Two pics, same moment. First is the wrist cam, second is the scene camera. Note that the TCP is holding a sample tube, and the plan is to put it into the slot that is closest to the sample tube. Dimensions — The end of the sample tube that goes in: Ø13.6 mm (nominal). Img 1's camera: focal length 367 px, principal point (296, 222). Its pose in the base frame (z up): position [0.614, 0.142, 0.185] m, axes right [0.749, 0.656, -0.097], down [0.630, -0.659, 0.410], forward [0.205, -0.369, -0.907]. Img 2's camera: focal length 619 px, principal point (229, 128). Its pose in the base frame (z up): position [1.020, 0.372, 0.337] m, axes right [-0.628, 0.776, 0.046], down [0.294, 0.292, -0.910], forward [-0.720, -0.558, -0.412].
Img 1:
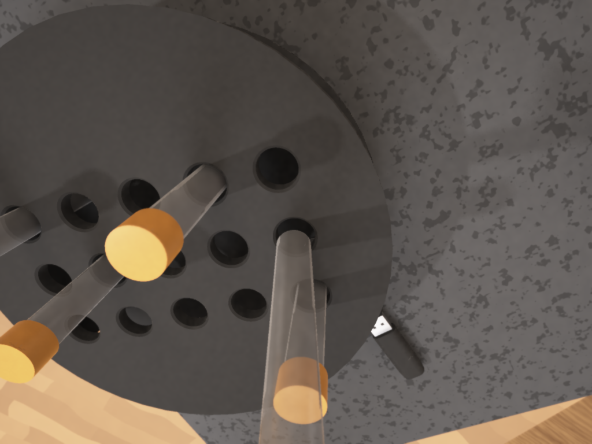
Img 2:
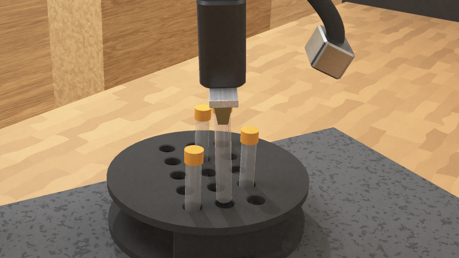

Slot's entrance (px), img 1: (295, 237)
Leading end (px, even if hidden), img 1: (293, 243)
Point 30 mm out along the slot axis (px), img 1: (286, 277)
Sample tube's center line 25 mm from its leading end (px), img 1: (293, 281)
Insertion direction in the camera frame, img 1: [0.10, -0.41, 0.91]
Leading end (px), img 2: (224, 199)
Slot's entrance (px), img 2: (224, 202)
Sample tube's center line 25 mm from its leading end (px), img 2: (223, 175)
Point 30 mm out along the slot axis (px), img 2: (226, 173)
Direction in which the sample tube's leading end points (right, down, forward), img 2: [0.01, 0.87, 0.50]
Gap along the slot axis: 3.8 mm
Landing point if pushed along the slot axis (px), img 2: (224, 202)
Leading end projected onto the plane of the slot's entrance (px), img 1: (294, 239)
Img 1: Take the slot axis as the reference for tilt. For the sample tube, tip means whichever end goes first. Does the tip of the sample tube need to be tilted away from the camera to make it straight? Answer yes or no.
yes
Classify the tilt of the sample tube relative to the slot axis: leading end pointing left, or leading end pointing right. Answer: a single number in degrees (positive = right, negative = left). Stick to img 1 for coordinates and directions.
-6
